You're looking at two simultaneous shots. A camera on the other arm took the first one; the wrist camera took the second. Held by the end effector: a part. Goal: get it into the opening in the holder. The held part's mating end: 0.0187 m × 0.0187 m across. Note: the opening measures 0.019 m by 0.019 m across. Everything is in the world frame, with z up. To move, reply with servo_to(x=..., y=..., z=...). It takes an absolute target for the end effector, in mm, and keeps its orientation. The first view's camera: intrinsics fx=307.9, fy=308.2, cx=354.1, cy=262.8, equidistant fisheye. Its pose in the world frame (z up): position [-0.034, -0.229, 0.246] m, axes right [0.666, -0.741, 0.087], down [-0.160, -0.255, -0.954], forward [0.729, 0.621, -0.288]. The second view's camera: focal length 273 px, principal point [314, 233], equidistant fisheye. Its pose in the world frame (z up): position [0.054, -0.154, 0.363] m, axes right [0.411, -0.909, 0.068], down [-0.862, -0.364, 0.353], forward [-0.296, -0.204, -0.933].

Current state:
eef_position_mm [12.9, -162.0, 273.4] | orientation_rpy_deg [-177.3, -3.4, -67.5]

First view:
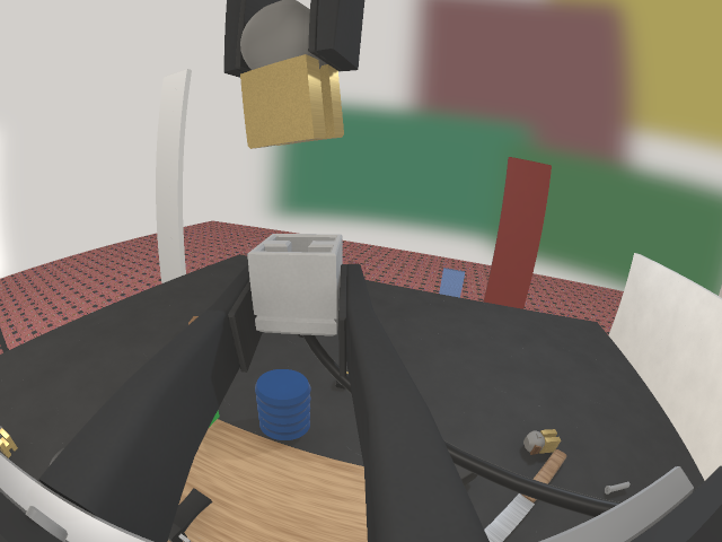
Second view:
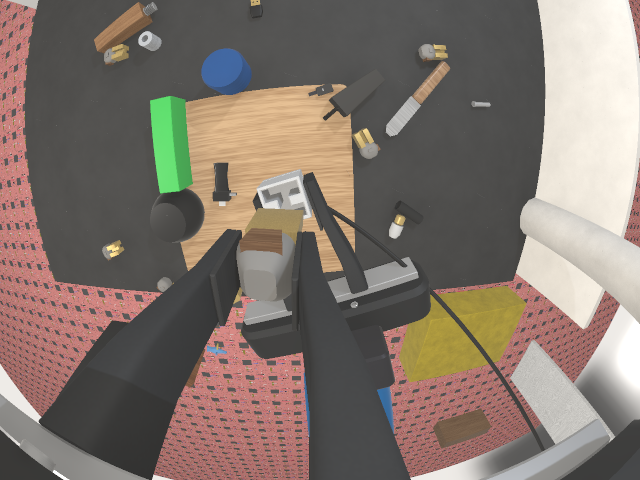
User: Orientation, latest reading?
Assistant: [-177.3, -3.4, -67.5]
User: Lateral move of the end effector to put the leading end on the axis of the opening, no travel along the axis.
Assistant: servo_to(x=14.8, y=-159.4, z=273.4)
